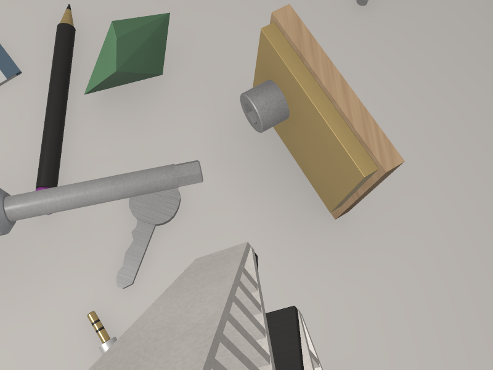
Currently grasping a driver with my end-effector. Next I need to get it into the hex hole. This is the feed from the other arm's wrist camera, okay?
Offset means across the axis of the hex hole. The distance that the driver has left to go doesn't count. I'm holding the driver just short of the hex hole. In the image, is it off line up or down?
down
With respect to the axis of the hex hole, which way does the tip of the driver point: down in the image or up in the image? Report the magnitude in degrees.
17° down
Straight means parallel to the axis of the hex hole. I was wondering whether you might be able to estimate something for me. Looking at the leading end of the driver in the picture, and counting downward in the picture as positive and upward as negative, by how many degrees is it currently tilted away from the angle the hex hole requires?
+17°
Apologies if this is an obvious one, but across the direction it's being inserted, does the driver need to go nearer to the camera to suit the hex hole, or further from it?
nearer
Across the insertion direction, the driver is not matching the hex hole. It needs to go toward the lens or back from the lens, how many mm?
Toward the lens, 5 mm.
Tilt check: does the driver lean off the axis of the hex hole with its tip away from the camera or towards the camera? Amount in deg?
6° towards
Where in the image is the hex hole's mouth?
(250, 113)
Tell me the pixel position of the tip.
(201, 170)
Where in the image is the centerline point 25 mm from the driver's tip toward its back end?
(138, 183)
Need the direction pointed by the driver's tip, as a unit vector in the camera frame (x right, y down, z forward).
[0.97, -0.20, 0.12]
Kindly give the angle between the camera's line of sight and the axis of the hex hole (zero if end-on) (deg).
74
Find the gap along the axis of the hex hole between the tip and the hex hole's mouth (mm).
28
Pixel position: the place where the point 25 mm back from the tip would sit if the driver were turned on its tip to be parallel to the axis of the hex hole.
(145, 201)
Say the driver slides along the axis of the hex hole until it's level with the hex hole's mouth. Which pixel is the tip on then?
(259, 139)
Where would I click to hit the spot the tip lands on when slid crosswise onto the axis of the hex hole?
(189, 145)
